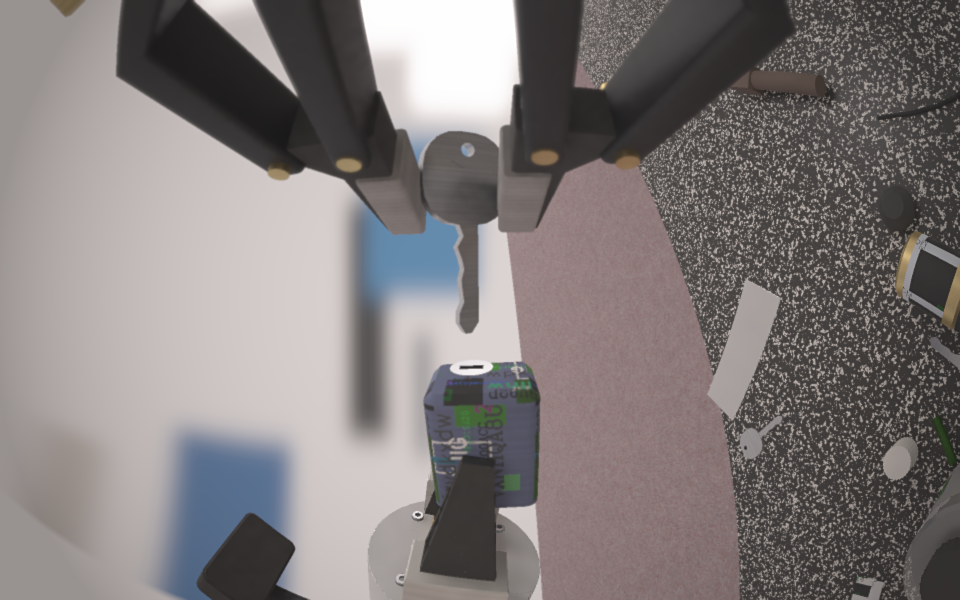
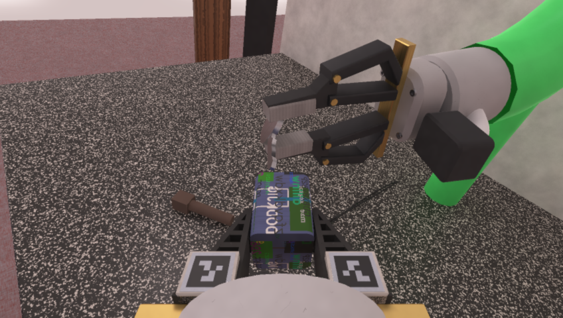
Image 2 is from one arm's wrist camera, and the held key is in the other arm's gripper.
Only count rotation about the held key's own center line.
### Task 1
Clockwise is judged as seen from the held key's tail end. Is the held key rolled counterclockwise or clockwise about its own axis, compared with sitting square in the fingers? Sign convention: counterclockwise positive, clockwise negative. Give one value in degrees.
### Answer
31
